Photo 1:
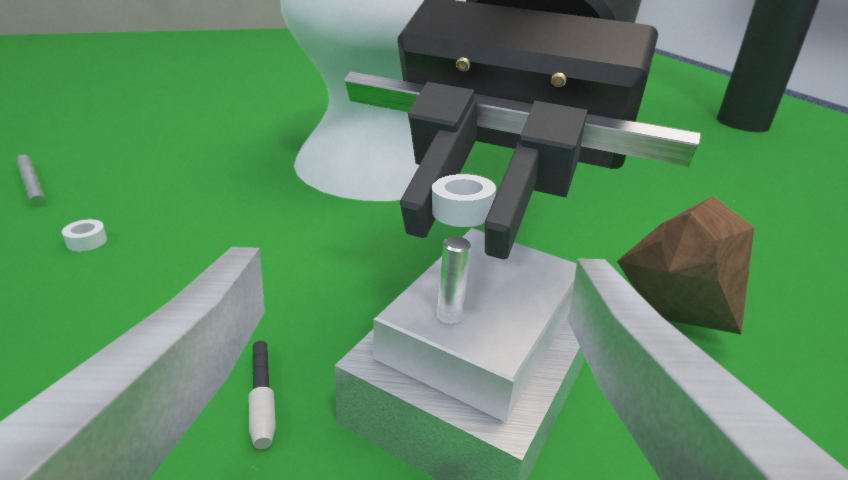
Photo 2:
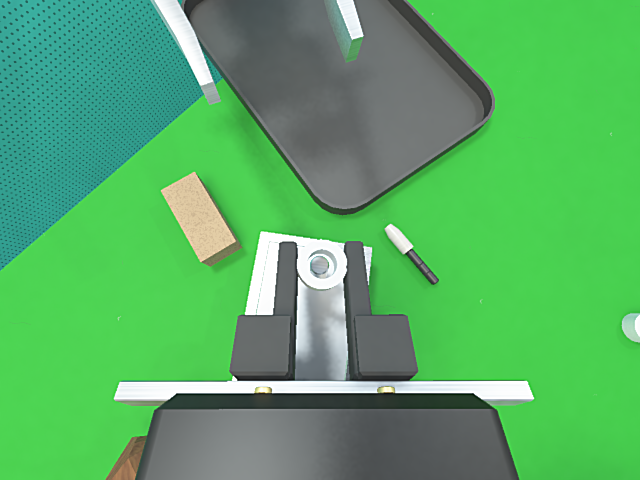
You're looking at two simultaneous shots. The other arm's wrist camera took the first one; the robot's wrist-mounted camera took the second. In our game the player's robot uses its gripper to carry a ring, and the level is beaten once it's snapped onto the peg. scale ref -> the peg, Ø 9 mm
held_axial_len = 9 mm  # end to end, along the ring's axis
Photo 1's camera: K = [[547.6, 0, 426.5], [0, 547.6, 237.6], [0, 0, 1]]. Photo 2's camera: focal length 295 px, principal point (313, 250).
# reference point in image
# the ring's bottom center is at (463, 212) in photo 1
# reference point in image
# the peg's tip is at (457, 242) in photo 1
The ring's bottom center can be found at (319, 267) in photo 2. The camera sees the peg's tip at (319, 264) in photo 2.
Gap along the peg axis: 0.0096 m
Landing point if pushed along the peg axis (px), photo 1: (460, 238)
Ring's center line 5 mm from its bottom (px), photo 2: (321, 265)
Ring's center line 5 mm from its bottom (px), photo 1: (463, 198)
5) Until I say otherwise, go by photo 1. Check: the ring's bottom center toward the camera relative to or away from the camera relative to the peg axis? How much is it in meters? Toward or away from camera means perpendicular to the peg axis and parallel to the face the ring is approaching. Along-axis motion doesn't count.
Away, 0.0028 m
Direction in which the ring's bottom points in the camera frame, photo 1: [0.01, 0.87, 0.49]
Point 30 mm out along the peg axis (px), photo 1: (466, 156)
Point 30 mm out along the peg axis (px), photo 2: (321, 250)
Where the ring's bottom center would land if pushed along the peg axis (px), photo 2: (319, 271)
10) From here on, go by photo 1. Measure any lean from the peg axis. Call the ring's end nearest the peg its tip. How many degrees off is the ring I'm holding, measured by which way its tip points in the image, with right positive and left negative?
4°
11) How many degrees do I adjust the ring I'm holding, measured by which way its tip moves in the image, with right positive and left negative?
-4°
